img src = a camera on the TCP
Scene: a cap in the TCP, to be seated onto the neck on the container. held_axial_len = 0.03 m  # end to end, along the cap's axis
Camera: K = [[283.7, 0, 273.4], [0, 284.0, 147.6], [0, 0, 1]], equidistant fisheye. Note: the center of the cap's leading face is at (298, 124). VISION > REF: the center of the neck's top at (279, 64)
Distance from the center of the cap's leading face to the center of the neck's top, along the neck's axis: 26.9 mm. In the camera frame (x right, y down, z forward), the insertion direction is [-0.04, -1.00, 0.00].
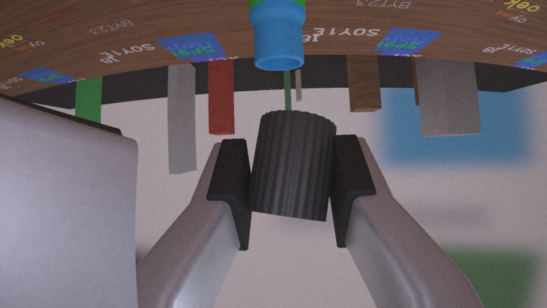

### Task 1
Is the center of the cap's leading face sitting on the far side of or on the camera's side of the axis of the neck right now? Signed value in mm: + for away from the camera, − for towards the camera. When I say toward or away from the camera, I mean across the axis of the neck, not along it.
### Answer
-19
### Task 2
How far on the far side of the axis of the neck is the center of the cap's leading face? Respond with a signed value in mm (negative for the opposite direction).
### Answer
-19
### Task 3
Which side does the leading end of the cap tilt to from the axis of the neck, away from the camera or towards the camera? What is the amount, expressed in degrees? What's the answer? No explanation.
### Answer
away, 14.0°
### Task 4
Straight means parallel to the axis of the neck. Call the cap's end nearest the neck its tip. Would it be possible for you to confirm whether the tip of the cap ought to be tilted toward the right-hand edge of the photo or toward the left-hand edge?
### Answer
It ought to be tilted toward the left-hand edge.
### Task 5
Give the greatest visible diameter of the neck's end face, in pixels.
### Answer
48 px
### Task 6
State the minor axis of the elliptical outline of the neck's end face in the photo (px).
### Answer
14 px
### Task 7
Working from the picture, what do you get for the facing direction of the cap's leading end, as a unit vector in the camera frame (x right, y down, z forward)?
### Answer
[0.15, -0.96, 0.23]
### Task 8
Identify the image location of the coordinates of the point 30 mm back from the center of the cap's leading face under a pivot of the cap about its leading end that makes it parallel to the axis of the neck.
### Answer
(301, 213)
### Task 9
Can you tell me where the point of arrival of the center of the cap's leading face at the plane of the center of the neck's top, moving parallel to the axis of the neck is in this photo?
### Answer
(294, 48)
